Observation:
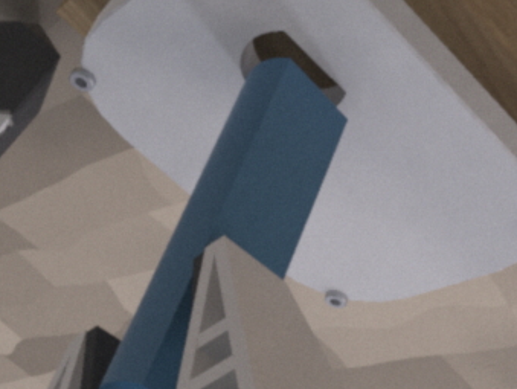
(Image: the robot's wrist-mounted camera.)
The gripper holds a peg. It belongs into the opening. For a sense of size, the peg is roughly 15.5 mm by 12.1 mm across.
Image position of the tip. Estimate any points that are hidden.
(297,99)

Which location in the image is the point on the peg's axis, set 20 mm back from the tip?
(249,208)

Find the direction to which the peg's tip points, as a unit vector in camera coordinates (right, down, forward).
[0.36, -0.81, 0.46]

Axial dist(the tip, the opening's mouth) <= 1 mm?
No

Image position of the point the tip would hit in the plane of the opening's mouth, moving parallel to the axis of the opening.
(303,84)

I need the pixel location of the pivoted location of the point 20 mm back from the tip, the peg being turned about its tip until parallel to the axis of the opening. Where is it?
(253,206)

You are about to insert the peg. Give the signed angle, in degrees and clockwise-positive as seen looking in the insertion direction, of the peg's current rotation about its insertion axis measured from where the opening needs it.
+3°

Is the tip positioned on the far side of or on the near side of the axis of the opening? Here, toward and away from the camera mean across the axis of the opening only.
Far side

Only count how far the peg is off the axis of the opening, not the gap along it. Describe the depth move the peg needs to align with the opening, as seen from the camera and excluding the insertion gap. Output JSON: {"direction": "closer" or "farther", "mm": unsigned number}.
{"direction": "closer", "mm": 1.0}

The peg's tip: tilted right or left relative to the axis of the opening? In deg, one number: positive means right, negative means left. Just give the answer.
+1

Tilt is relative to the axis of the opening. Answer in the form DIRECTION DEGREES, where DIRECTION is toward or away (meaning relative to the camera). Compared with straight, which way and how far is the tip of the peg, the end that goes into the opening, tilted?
toward 2

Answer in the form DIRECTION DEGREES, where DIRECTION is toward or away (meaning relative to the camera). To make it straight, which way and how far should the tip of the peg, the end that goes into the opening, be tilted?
away 2

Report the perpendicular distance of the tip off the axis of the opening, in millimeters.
2.1
